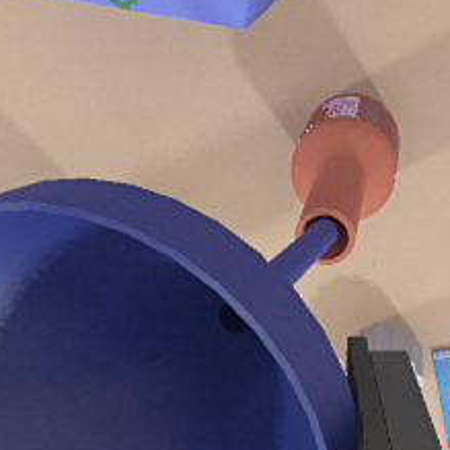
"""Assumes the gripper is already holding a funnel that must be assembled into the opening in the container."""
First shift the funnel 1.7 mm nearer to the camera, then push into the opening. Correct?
Not yet. That move goes the wrong way. Tilt the funnel's rear end 12° to the right, pivoting on its leading end. Move the funnel 1.7 mm further from the camera. Then slide it straight in.

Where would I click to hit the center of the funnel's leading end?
(324, 232)

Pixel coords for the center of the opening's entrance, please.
(324, 237)

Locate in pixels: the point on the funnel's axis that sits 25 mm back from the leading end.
(283, 271)

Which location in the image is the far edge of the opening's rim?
(318, 259)

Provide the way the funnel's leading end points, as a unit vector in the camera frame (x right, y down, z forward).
[0.31, -0.42, 0.85]

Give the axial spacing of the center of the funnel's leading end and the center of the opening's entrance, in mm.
1.5

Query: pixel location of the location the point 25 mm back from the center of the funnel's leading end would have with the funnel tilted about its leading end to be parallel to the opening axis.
(310, 284)

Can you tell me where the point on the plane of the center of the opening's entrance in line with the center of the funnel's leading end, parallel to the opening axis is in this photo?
(325, 229)
